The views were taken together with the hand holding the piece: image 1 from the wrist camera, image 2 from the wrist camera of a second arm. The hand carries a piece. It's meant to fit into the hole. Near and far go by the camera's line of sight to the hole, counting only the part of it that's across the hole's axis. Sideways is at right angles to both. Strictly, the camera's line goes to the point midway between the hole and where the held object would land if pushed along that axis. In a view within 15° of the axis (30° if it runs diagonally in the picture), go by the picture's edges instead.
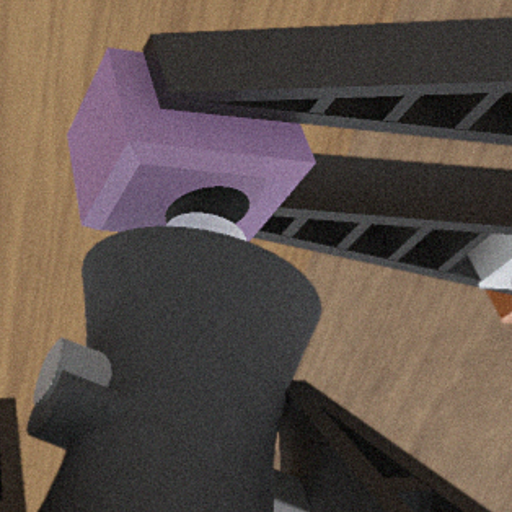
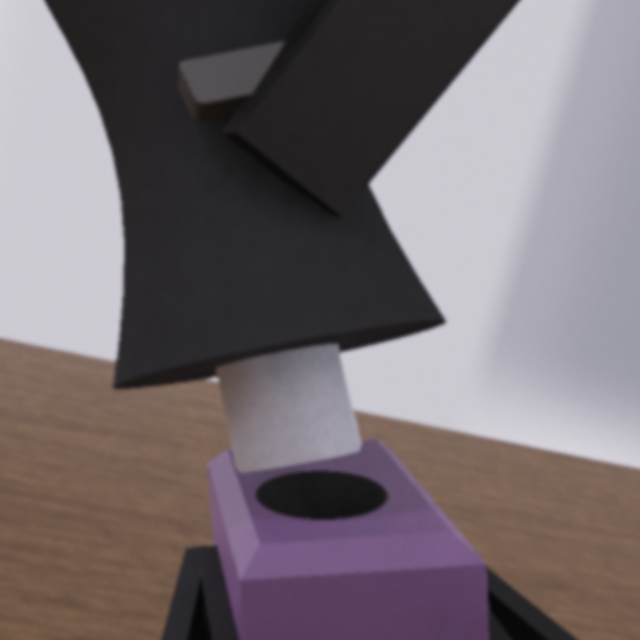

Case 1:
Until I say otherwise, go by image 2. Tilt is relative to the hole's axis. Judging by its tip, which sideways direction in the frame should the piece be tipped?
Left
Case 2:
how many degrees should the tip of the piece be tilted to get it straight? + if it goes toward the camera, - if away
-17.6°
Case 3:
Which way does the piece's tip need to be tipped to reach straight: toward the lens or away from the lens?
Away from the lens, by 17.6°.
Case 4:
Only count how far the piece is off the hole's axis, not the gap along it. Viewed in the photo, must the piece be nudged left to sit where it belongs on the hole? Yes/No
No
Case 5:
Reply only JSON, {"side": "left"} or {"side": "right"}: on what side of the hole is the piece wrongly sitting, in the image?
{"side": "left"}
